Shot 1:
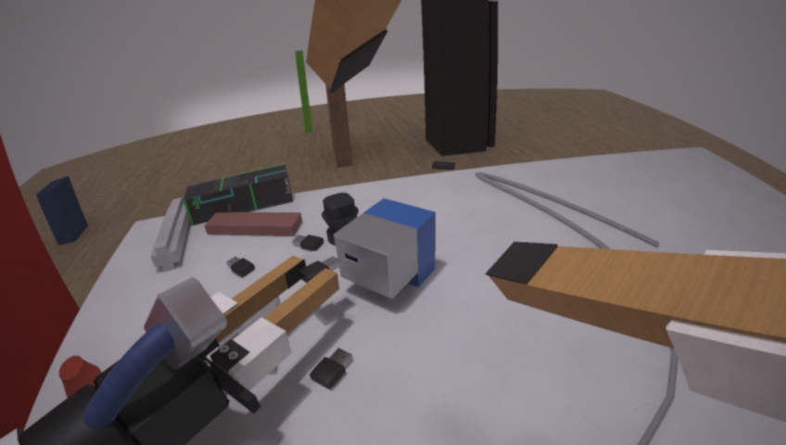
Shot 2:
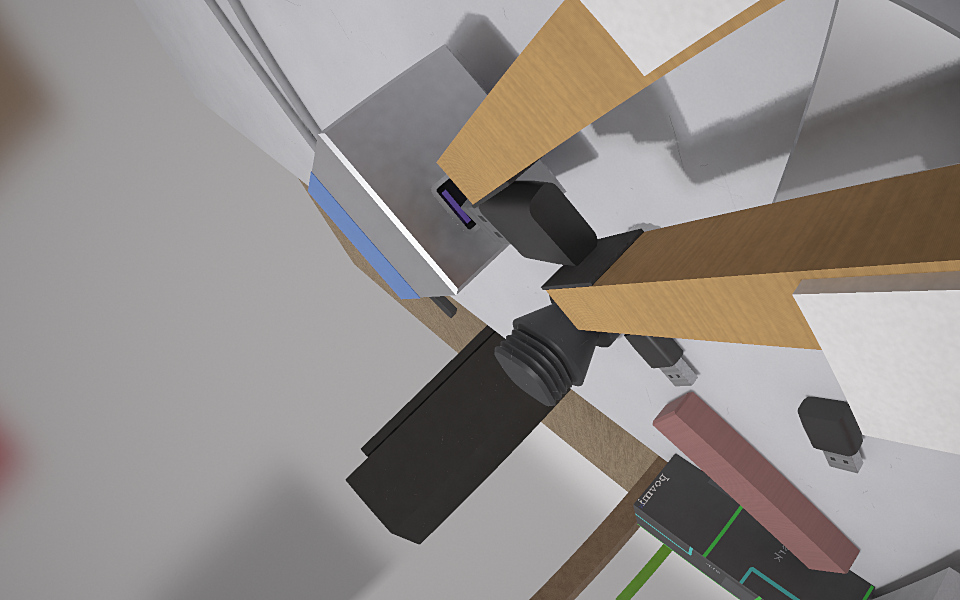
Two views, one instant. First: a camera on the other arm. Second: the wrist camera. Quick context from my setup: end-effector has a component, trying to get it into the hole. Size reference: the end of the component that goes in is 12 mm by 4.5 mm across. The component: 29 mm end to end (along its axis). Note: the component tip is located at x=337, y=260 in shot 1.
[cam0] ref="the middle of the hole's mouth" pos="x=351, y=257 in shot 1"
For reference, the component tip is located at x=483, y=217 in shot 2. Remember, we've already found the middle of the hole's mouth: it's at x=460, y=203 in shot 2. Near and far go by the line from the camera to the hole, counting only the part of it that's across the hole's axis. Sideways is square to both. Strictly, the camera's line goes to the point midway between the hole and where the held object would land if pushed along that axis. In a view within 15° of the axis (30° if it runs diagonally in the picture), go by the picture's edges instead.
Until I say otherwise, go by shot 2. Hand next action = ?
Tilt the component's rear end 14° toward the top of the picture and 4° toward the viewer, pivoting on its tip. Twist it 10° clockwise, as seen from its rear end. Shift the component 5.4 mm toward the top of the picture. Then push it straight in.
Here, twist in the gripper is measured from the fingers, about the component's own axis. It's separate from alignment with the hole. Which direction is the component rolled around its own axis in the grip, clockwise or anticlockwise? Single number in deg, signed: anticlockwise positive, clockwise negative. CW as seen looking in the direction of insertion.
10
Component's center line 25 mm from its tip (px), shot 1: x=309, y=275
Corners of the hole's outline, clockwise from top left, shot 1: x=344, y=252, x=357, y=257, x=358, y=263, x=345, y=258
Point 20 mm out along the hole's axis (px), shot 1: x=333, y=272
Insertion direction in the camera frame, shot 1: [0.56, -0.45, 0.69]
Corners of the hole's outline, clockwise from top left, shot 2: x=435, y=190, x=450, y=176, x=484, y=217, x=469, y=230
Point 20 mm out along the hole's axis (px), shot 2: x=490, y=186
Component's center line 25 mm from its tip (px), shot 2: x=550, y=223
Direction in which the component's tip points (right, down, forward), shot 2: [-0.49, -0.17, 0.85]
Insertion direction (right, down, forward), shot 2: [-0.34, 0.01, 0.94]
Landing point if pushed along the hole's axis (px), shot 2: x=470, y=223
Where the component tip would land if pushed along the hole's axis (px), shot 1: x=345, y=254
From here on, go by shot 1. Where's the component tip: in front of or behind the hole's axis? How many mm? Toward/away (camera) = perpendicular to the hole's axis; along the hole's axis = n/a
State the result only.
Behind, 2.8 mm
